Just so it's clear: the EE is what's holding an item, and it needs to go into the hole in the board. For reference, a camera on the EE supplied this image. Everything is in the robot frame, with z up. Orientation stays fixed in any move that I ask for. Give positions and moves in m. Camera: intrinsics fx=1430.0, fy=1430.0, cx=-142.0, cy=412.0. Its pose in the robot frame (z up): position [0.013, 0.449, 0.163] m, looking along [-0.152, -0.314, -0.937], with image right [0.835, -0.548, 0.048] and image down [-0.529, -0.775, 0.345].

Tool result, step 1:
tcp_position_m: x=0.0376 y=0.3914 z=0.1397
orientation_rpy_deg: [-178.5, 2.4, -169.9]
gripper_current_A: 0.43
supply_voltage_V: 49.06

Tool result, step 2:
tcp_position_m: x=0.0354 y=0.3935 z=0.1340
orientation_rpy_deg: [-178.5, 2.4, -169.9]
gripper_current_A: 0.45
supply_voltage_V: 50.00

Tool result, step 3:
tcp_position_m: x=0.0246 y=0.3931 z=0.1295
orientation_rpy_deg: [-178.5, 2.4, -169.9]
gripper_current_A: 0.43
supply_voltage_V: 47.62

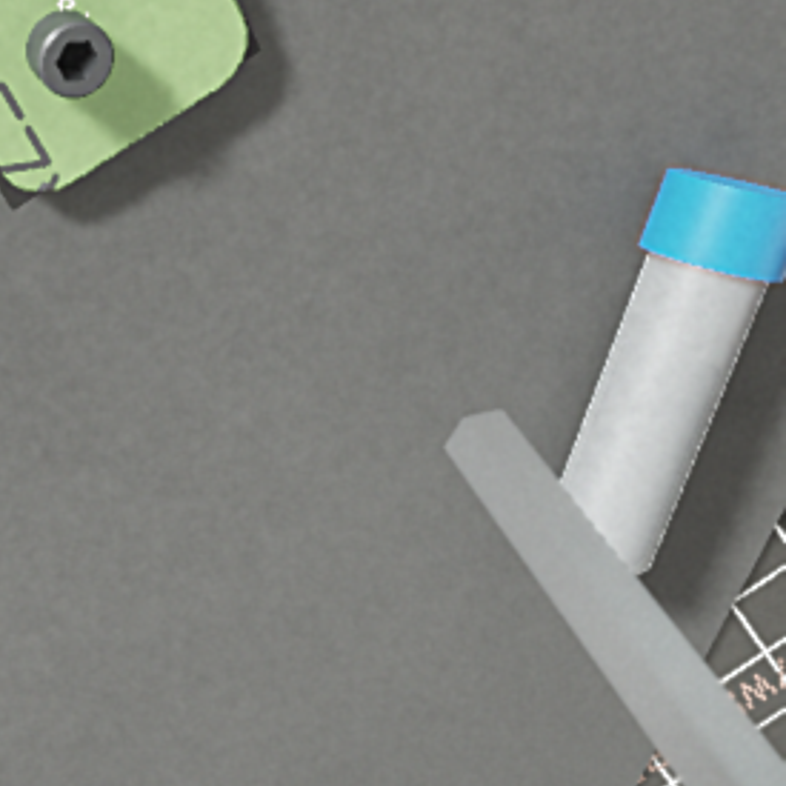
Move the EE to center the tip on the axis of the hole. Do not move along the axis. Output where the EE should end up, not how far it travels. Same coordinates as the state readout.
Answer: x=0.0246 y=0.3931 z=0.1295
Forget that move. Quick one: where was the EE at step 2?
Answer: x=0.0354 y=0.3935 z=0.1340
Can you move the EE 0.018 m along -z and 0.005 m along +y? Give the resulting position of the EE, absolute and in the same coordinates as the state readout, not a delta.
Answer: x=0.0246 y=0.3981 z=0.1115
